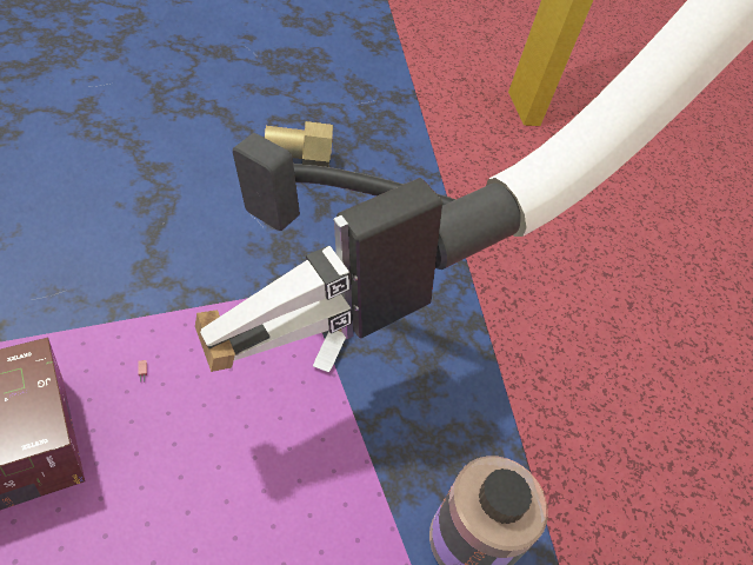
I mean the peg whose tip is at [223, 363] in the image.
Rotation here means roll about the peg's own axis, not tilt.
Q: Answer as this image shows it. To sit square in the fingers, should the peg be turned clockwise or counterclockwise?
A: counterclockwise
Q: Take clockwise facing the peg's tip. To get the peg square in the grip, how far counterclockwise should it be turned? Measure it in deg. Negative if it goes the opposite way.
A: 19
